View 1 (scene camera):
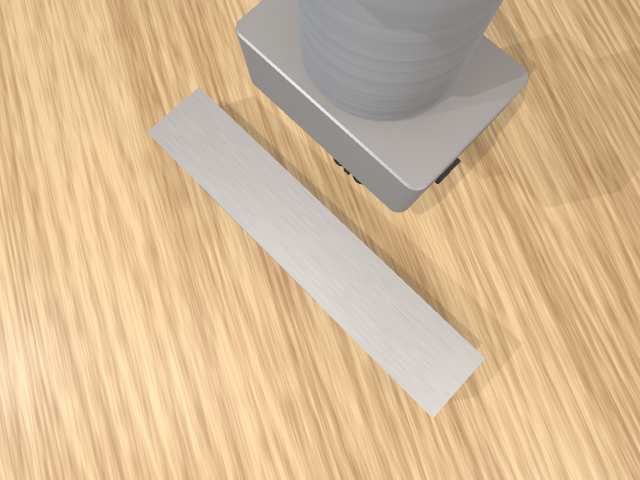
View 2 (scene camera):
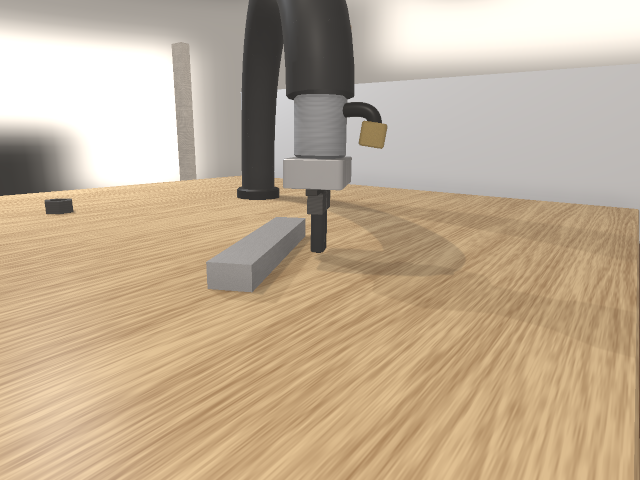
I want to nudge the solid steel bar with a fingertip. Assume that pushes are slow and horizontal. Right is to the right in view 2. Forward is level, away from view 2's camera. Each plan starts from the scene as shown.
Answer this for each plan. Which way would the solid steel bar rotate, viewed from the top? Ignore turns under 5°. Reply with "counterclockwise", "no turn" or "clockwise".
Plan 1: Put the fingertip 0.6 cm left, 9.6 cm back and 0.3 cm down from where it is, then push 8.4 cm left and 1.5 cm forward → clockwise
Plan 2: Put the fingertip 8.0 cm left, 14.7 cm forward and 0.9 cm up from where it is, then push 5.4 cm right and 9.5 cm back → clockwise
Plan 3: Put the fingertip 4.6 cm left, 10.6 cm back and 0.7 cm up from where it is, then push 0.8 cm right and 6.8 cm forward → no turn
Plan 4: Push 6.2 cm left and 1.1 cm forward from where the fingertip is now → counterclockwise
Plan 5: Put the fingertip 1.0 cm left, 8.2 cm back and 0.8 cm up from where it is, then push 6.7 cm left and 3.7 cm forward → clockwise
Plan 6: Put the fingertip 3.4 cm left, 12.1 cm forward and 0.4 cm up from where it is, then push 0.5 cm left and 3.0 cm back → no turn
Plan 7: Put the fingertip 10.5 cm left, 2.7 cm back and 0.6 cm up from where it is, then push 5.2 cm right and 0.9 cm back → counterclockwise
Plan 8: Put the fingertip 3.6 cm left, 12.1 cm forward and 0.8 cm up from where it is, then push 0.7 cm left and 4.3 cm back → no turn
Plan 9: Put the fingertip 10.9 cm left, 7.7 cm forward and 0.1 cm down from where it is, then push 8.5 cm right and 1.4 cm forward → clockwise
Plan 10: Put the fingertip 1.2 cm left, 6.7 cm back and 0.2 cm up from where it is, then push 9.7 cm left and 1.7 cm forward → clockwise
